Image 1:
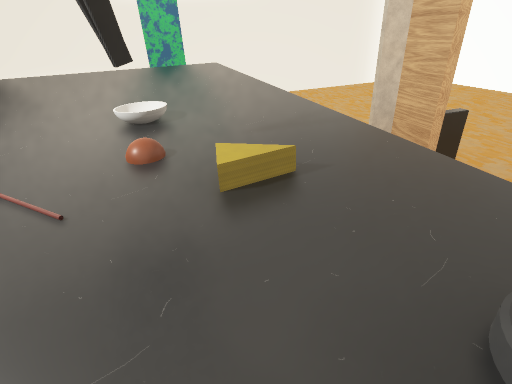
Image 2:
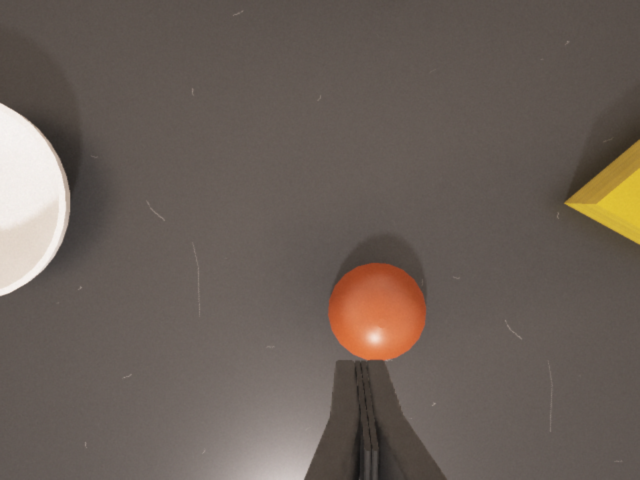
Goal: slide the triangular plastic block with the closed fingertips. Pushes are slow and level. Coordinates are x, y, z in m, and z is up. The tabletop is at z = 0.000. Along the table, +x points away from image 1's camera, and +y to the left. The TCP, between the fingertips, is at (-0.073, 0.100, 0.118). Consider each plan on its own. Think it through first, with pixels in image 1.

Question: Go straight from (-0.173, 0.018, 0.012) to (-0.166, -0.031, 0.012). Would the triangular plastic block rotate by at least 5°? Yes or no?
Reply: Center of mass: (244, 163)
Path: (186, 172) to (230, 167)
The line of the push goes through the center of mass.
That leaves almost no lever to turn it.
Answer: No

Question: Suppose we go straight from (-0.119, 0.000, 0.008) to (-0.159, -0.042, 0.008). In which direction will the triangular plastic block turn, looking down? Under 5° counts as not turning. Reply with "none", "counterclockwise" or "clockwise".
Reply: Center of mass: (244, 163)
Path: (208, 156) to (240, 167)
The line of the push goes through the center of mass.
That leaves almost no lever to turn it.
Answer: none
